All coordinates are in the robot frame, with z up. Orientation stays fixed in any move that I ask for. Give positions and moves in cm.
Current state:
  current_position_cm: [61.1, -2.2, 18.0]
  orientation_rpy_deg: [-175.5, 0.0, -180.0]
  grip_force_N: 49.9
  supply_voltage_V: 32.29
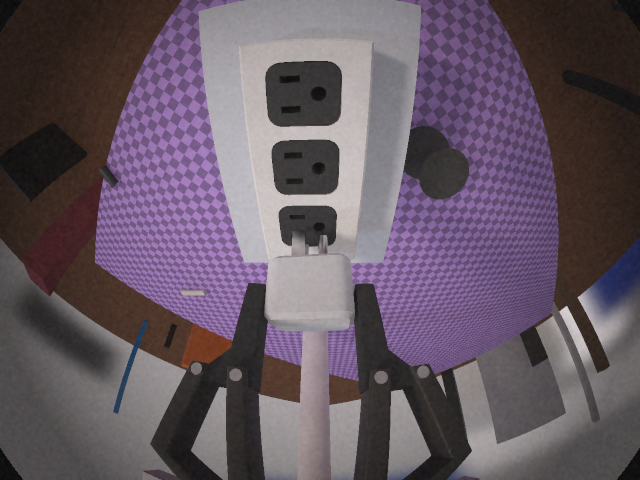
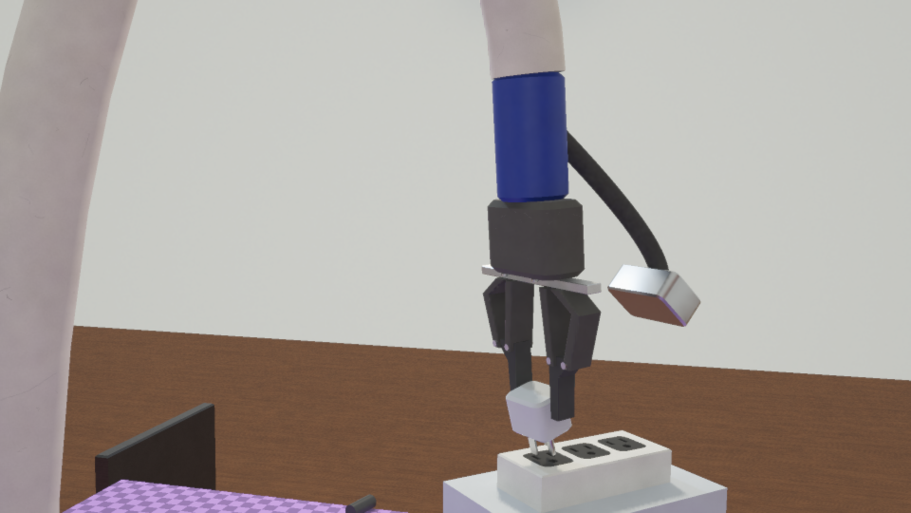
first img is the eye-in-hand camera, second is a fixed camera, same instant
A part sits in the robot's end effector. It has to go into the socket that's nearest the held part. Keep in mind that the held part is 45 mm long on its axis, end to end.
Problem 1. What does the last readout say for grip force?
49.9 N
